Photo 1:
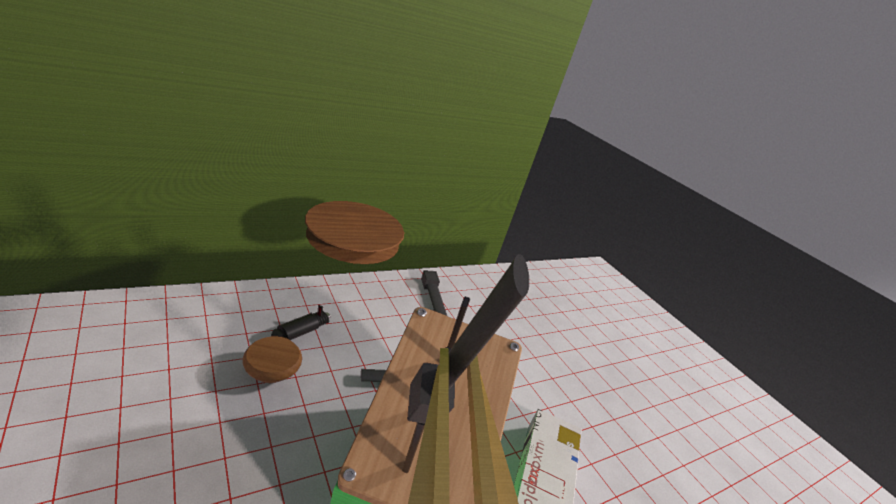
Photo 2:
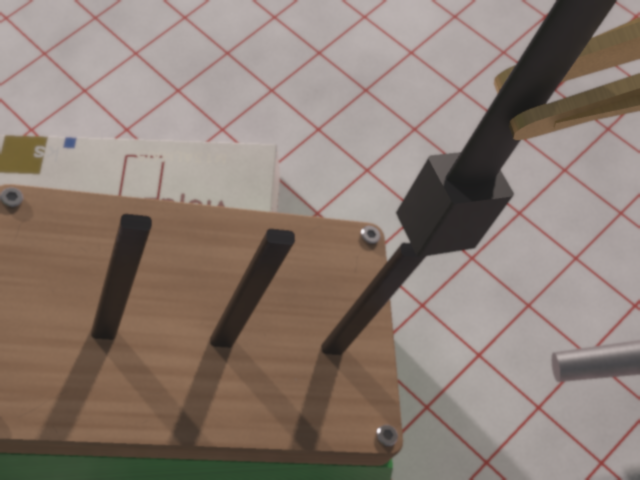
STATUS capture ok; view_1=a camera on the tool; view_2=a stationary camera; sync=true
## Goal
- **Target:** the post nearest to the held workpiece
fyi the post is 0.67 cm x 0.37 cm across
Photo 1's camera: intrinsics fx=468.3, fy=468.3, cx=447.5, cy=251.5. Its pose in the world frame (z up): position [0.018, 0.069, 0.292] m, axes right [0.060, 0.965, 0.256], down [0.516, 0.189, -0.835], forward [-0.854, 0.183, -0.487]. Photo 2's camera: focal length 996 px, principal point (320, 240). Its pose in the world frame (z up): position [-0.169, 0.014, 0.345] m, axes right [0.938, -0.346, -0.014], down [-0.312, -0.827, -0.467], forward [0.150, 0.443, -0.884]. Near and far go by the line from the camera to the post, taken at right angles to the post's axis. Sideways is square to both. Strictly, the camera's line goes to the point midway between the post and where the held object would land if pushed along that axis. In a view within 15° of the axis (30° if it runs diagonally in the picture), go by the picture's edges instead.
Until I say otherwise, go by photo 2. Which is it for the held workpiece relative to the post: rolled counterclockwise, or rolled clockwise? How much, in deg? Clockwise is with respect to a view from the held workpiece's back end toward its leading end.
counterclockwise, 16°

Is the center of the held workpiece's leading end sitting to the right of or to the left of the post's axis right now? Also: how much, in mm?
right, 0.9 mm

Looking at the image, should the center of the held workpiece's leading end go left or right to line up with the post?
left

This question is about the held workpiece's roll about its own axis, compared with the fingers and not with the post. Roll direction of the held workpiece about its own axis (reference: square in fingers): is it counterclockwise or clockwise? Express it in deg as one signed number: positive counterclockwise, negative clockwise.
-1

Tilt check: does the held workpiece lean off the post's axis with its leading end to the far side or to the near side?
near side

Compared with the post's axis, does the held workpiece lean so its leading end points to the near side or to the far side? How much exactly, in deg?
near side, 7°

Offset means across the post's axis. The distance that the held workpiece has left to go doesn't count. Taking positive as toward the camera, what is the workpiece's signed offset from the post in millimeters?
+1.0 mm

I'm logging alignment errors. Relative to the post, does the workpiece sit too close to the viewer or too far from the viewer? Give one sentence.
It sits too close to the viewer.
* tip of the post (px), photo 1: (423, 417)
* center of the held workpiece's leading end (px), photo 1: (424, 403)
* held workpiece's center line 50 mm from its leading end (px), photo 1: (465, 348)
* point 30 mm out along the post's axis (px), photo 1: (434, 384)
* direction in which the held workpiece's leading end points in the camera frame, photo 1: [-0.30, 0.59, 0.75]
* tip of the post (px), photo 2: (413, 250)
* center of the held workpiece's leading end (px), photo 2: (435, 230)
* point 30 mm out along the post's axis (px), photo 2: (467, 185)
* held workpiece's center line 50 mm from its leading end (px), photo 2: (539, 71)
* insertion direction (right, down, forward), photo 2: [-0.29, 0.46, 0.84]
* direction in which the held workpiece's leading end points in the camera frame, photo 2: [-0.30, 0.58, 0.76]
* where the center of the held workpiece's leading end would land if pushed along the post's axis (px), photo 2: (414, 255)
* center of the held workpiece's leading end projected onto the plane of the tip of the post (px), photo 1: (420, 416)
